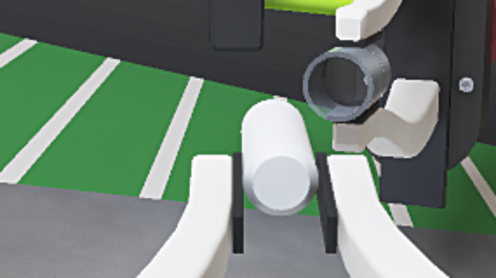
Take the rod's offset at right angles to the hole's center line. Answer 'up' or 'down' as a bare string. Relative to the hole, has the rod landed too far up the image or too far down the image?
down
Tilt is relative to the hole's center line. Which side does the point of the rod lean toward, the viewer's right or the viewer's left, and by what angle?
The viewer's left, 18°
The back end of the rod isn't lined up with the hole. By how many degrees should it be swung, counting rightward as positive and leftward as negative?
-18°
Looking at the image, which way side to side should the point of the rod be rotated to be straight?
Right
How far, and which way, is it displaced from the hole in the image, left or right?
8.3 mm left
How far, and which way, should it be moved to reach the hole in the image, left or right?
8.3 mm right
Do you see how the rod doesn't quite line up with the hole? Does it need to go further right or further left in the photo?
It needs to go further right.
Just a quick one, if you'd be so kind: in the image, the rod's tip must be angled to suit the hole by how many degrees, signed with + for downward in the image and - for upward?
+3°
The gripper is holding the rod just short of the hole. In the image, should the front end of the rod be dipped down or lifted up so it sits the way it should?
down
